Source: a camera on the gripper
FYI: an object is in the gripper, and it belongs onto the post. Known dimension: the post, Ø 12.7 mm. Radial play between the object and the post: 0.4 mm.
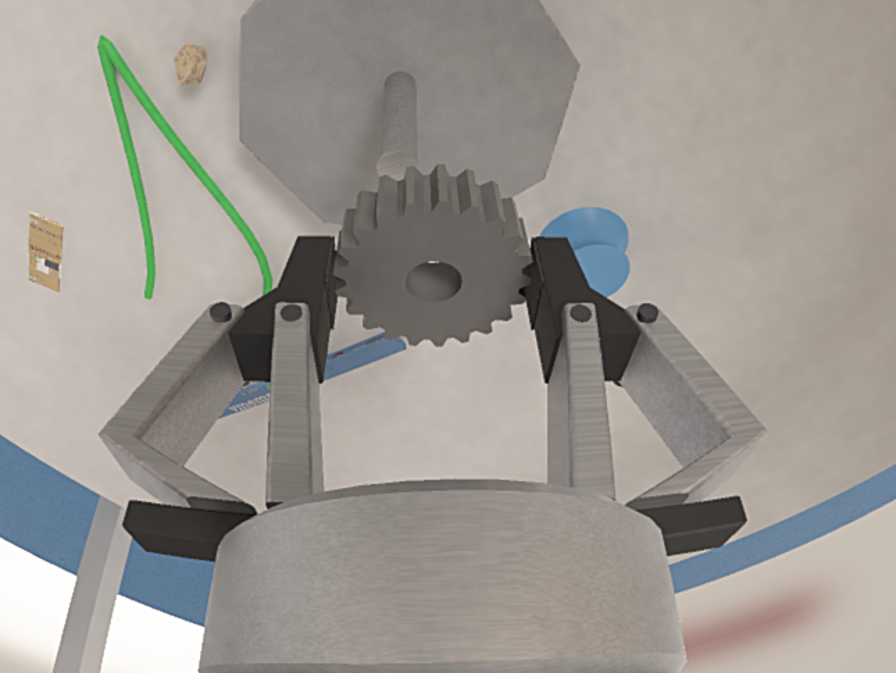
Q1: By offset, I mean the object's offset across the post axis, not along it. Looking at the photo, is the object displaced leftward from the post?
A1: No
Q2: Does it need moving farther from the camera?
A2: Yes.
